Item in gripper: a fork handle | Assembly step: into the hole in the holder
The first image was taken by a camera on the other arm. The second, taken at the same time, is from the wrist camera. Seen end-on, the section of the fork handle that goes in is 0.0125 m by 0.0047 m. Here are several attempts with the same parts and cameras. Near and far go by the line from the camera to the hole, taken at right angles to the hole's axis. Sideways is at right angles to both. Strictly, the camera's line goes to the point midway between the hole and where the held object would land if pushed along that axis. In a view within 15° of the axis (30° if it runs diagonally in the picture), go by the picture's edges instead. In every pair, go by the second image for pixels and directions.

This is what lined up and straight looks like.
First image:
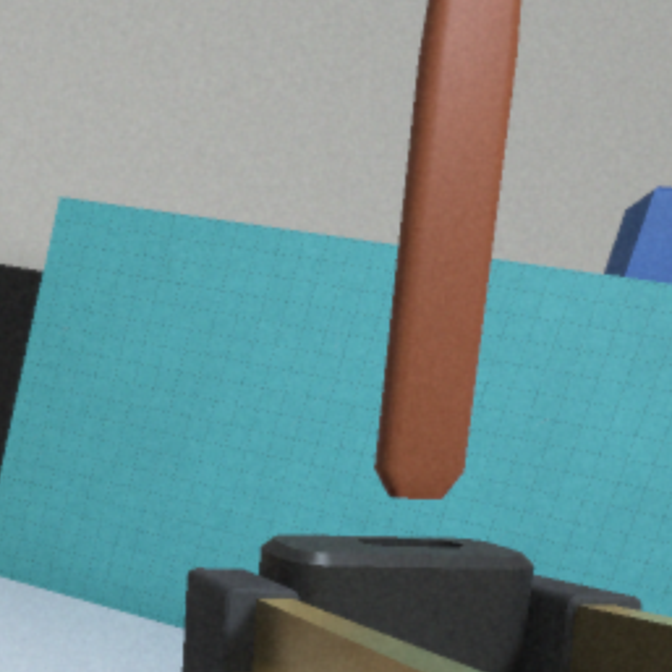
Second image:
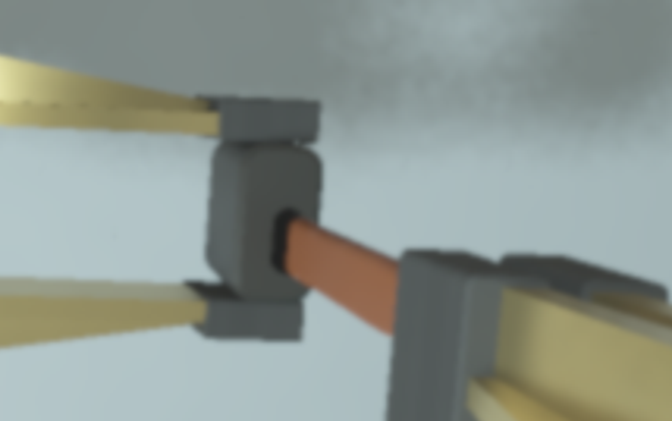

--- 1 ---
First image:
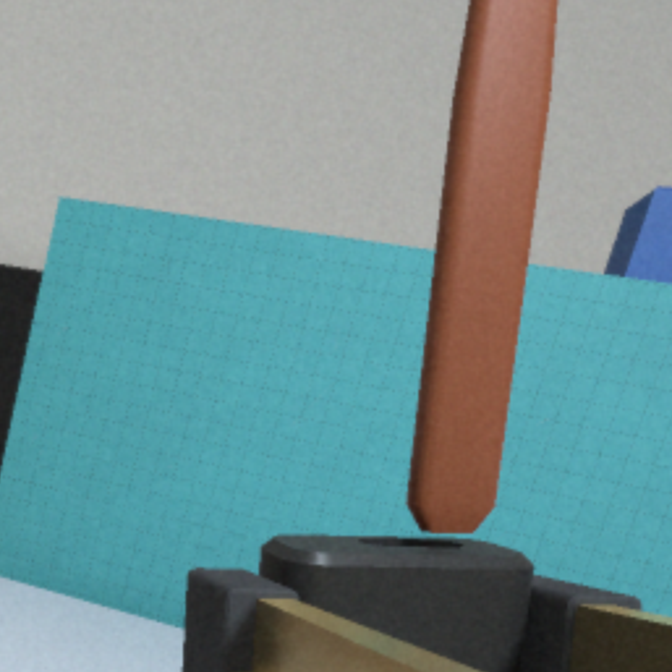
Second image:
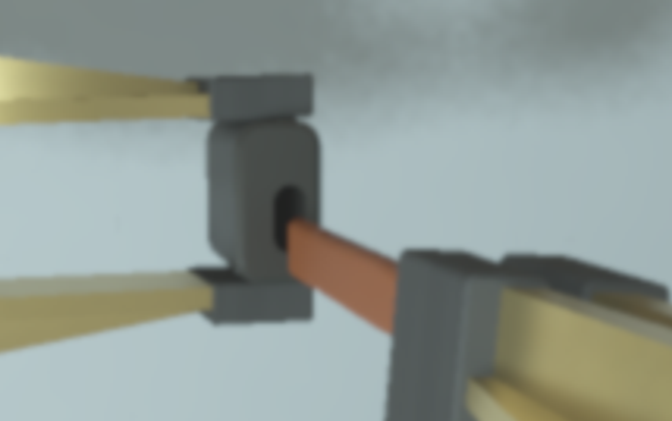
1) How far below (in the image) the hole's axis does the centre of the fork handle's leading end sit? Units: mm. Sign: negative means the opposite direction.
4.5
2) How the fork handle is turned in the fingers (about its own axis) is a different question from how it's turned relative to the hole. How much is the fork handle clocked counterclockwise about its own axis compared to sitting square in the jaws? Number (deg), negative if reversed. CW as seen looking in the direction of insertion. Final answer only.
5
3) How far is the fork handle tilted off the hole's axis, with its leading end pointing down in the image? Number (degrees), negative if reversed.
0

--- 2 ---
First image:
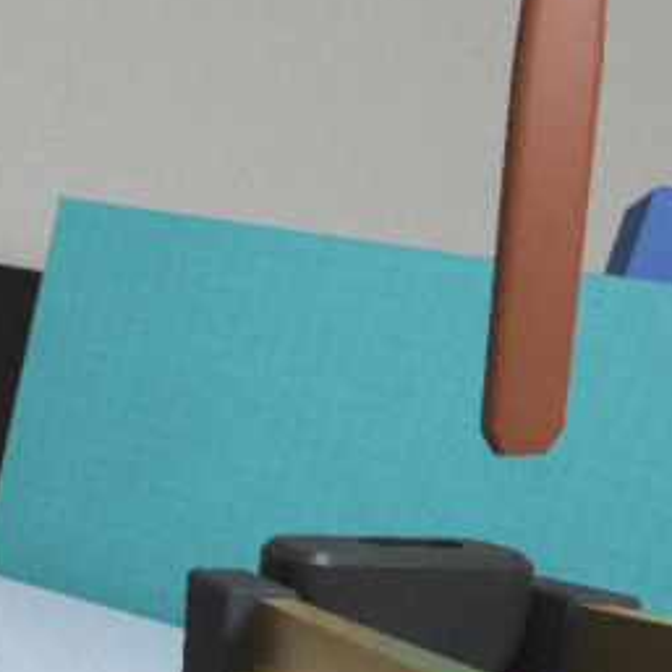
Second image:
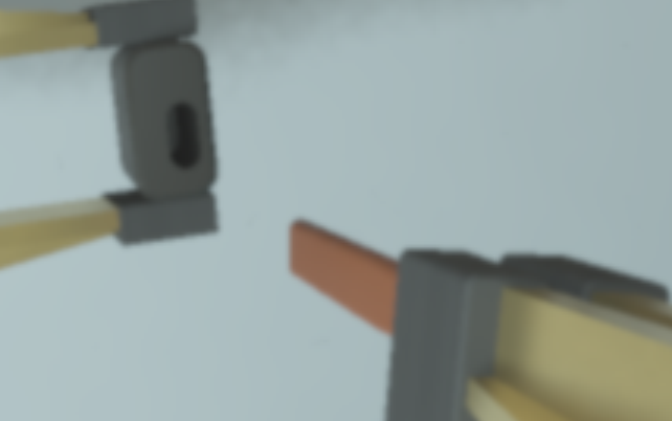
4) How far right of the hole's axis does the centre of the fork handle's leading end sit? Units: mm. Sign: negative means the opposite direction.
22.5
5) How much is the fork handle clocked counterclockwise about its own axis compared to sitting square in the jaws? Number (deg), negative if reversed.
4
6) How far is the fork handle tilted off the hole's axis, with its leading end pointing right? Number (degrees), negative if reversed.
0
